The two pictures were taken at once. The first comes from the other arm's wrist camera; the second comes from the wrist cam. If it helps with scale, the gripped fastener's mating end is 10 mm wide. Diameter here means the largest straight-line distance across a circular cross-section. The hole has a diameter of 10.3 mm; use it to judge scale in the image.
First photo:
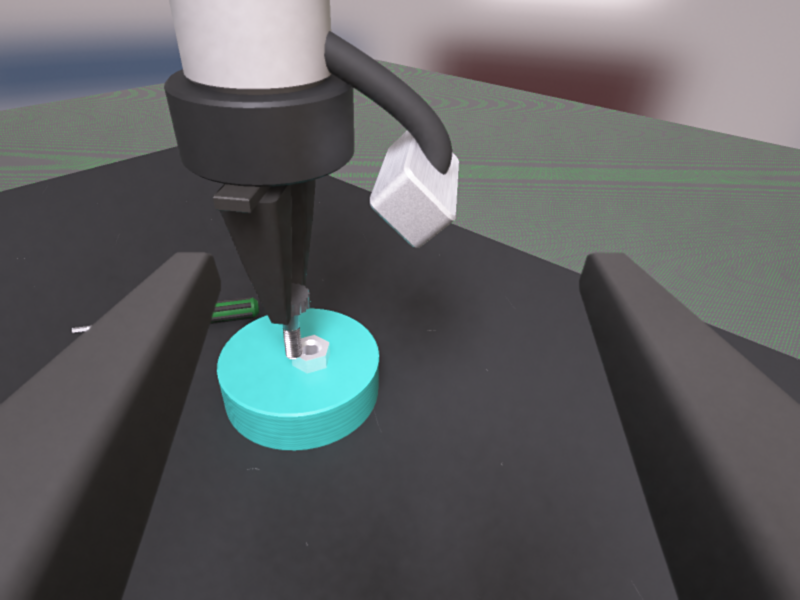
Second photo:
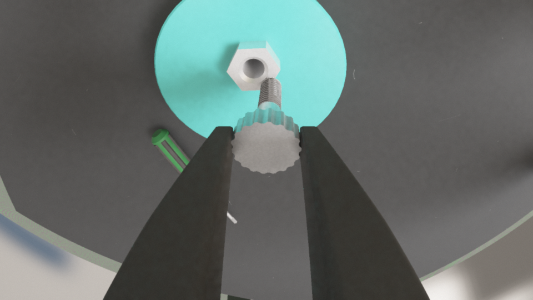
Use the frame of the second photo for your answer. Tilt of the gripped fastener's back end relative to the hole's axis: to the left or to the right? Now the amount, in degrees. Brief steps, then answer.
Tip at [271, 86]
30 mm back along its center line: [267, 124]
If it were straight, that would be at [270, 124]
The difference has a component of 3.0 px to the left
At about 2.65 px/mm, that's 3.0 / 2.65 = 1.1 mm
Its back end leans asin(1.1 / 30) = 2° that way, so its tip points to the right
Answer: left, 2°

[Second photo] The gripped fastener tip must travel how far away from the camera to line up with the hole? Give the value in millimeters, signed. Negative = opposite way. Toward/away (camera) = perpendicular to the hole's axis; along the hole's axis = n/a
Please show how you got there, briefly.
The second photo: tip at [271, 86], hole at [253, 70]
The first photo: tip at [293, 354], hole at [310, 347]
Let g be the gap along the axis, d the offset away from the second photo's camera, and s the offset to the right in the second photo
s ≈ 8.8 mm
In the second photo it looks 6.2 mm out along the axis: 0.44 g + 0.9 d - 0.08 s = 6.2
In the first photo it looks -3.2 mm out along the axis: 0.76 g + 0.24 d - 0.6 s = -3.2
Solving: g = 0.4 mm, d = 7.5 mm
Answer: -7.5

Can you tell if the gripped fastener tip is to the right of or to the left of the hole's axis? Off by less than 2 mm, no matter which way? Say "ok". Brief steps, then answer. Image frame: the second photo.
Tip at [271, 86], hole at [253, 70]
Gap along the axis ≈ 0.3 mm
Pushed straight in, it lands at [271, 85]
Its miss has a component of 18.9 px to the right
Scale that way ≈ 2.16 px/mm
Offset = 18.9 / 2.16 = 8.7 mm
Answer: right
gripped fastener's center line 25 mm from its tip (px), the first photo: [290, 321]
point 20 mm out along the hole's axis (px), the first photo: [308, 322]
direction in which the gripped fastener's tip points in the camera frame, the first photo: [-0.04, 0.83, 0.55]
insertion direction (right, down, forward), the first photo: [-0.04, 0.81, 0.58]
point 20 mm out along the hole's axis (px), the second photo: [250, 92]
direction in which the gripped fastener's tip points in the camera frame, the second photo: [0.06, -0.69, 0.73]
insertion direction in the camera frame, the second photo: [0.02, -0.69, 0.73]
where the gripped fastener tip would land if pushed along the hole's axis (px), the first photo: [293, 355]
